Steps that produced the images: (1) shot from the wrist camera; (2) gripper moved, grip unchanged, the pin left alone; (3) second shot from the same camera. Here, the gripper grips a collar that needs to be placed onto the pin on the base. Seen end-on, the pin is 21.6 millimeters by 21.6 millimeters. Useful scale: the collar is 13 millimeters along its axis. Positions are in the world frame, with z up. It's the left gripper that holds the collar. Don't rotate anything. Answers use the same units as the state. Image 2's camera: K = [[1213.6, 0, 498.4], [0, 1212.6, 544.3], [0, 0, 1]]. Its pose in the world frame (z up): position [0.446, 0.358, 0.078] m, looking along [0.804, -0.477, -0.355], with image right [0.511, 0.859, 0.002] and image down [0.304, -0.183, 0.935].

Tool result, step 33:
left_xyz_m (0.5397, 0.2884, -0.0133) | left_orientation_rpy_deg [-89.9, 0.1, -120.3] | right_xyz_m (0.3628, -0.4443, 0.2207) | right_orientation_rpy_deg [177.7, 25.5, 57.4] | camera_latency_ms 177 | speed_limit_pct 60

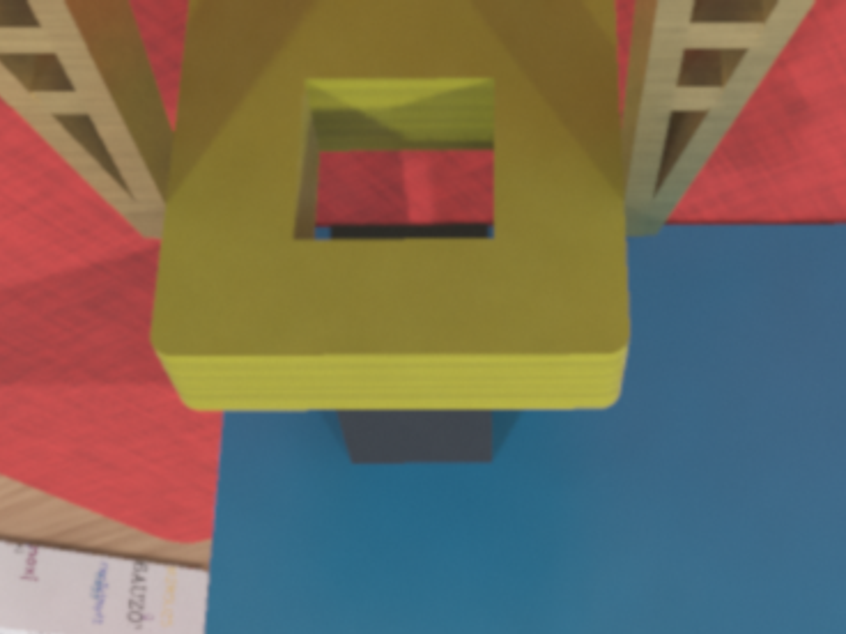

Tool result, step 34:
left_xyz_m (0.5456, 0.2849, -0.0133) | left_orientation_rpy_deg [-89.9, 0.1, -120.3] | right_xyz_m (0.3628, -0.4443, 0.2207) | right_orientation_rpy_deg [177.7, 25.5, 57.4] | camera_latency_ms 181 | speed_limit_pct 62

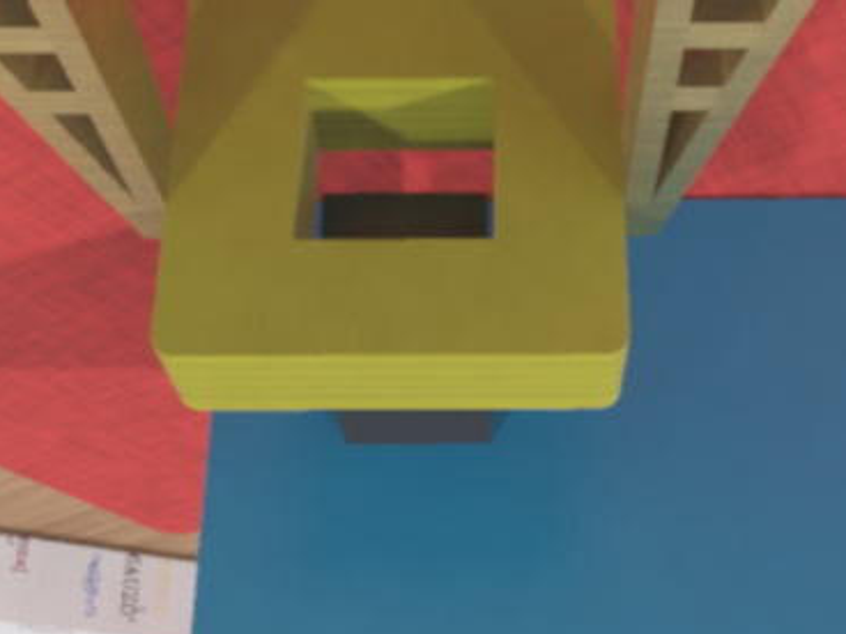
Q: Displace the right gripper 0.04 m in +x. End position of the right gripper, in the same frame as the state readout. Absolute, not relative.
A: (0.4028, -0.4443, 0.2207)
